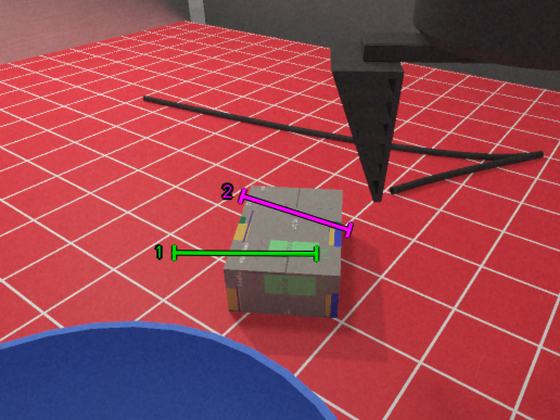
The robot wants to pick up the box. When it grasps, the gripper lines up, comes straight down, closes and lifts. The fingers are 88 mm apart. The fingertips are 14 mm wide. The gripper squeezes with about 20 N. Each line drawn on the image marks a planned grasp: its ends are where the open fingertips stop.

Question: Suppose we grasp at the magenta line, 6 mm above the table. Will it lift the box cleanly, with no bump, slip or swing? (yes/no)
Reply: no
